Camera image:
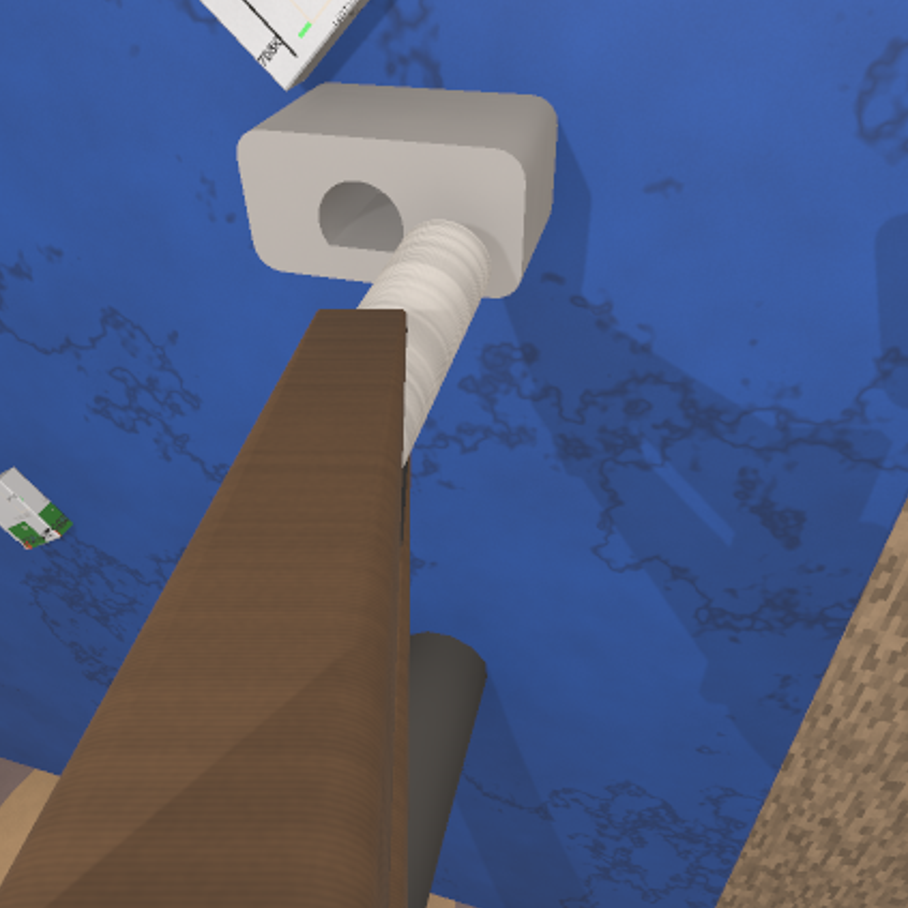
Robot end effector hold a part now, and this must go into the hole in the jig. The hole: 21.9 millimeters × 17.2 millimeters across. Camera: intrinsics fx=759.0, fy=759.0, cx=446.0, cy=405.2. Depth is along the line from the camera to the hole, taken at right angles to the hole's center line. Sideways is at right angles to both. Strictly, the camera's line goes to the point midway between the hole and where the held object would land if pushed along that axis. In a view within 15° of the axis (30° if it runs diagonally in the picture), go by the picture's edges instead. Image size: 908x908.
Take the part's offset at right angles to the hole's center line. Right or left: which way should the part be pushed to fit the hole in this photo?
It should be pushed to the left.
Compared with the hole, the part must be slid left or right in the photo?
Left
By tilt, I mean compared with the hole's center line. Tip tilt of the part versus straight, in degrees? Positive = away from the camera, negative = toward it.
-3°
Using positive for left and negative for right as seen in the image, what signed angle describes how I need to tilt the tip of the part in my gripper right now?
-2°
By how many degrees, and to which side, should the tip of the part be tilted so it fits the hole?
2° to the right
